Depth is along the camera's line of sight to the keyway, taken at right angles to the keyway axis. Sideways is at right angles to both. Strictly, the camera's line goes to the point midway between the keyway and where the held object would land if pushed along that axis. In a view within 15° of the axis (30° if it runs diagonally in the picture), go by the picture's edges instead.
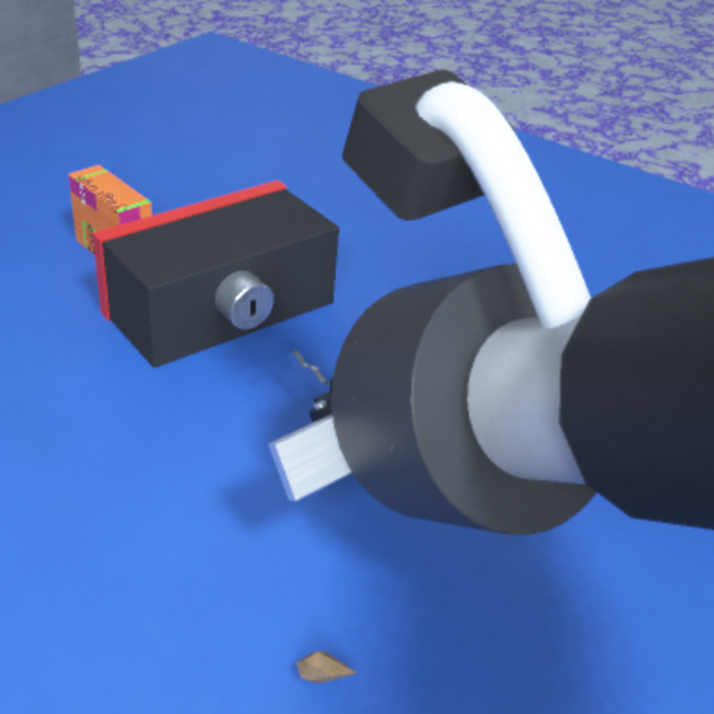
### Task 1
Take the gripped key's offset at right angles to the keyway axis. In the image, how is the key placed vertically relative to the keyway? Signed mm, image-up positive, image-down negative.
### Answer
-3.9 mm

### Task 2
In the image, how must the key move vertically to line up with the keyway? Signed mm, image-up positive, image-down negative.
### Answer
+3.9 mm

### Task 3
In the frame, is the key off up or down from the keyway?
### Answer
down
